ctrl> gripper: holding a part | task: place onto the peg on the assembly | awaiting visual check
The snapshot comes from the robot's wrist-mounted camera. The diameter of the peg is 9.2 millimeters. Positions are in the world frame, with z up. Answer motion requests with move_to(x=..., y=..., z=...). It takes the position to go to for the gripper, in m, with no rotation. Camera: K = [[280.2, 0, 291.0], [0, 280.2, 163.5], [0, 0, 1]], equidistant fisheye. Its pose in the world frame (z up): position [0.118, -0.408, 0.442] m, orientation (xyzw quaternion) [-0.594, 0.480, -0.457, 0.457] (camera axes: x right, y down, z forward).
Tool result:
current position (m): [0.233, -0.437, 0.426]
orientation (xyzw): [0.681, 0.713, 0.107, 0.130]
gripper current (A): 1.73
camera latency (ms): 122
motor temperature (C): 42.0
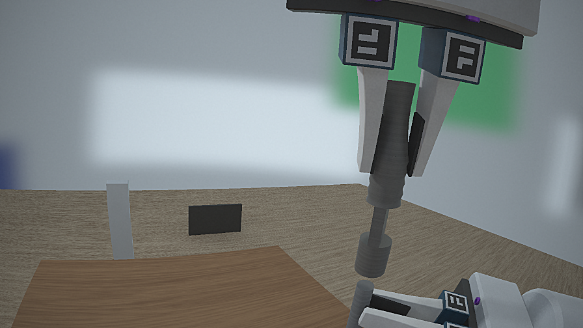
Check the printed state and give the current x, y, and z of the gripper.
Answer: [0.233, -0.437, 0.426]
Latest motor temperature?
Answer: 42.0 C
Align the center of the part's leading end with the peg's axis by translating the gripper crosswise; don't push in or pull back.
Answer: move_to(x=0.233, y=-0.437, z=0.426)
